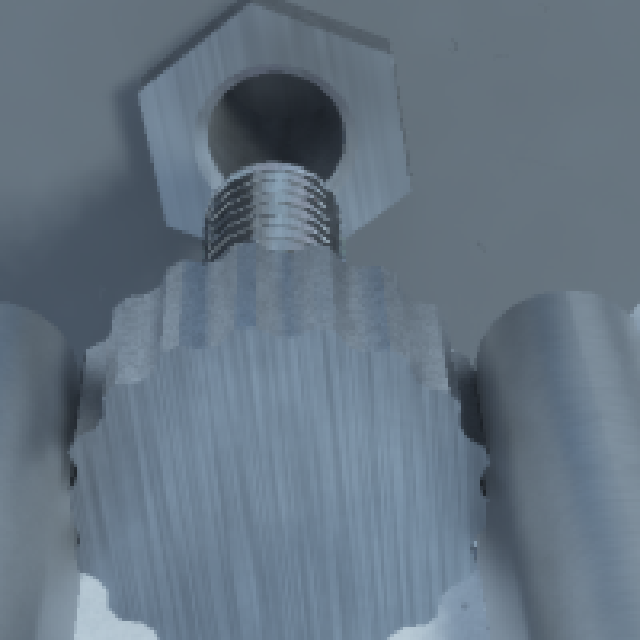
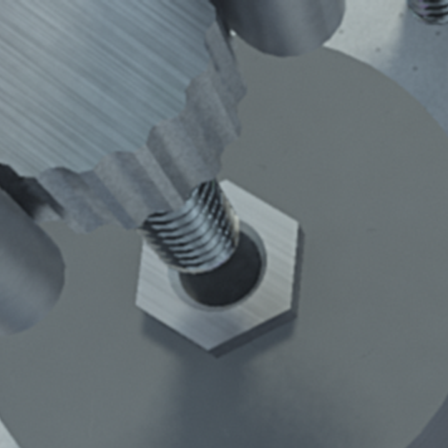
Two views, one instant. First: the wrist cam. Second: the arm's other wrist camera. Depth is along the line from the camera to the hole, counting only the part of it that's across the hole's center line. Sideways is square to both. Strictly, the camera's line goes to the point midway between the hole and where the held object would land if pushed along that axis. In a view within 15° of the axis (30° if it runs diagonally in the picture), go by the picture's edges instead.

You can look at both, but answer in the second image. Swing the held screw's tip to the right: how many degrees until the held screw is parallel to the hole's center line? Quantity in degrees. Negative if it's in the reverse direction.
2.8
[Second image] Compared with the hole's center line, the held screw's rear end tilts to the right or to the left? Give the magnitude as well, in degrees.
Right, 2.8°
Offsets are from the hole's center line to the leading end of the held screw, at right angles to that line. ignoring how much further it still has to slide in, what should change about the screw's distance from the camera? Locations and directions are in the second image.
make it farther
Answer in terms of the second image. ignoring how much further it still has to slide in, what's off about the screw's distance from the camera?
it's too close
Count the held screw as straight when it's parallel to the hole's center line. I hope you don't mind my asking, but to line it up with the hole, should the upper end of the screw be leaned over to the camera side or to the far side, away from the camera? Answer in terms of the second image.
Far side
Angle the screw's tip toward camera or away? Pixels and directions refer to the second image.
toward
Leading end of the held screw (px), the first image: (273, 221)
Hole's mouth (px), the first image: (275, 142)
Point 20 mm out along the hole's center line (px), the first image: (267, 241)
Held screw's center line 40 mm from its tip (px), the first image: (277, 506)
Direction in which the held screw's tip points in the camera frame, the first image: [-0.01, -0.56, 0.83]
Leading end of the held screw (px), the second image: (196, 233)
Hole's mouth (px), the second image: (217, 263)
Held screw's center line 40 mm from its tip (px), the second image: (56, 31)
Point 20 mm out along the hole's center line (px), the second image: (159, 195)
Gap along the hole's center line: 12.0 mm
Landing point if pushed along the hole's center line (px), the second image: (227, 271)
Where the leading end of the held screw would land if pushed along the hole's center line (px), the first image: (277, 164)
